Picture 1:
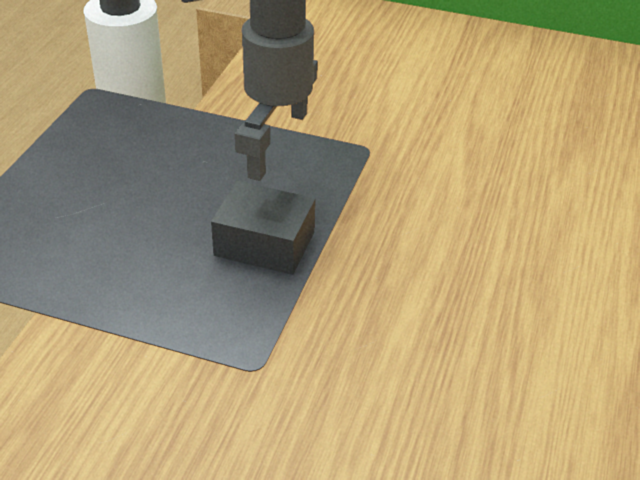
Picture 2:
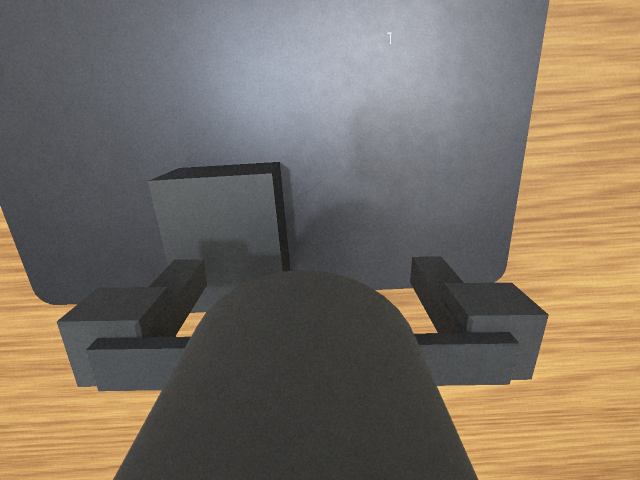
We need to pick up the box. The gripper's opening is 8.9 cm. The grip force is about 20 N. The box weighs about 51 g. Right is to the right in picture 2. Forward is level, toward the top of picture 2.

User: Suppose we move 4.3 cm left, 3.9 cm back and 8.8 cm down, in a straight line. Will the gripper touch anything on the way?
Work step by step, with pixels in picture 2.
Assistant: Path of the gripper's tip: (308, 270) to (250, 266)
Height above the table: 8.1 cm to -0.7 cm
After 4.7 cm, a finger hits the box at (195, 277).
Answer: Yes
